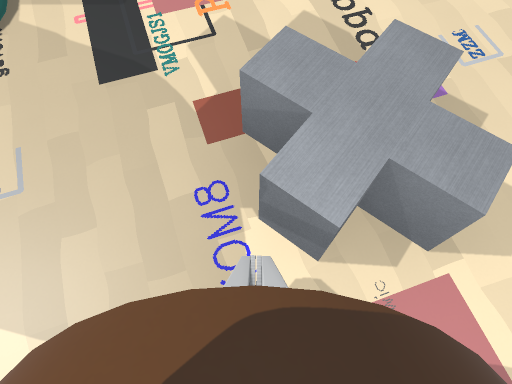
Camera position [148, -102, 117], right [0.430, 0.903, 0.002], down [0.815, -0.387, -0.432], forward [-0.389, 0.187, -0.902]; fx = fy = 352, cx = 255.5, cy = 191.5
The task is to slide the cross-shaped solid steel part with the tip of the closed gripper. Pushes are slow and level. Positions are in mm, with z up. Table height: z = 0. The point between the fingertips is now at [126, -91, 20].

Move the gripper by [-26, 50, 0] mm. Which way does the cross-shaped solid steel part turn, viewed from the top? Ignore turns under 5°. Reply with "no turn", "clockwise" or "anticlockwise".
no turn

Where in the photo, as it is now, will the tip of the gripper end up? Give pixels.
[358, 133]

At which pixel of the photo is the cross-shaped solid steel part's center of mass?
[356, 138]
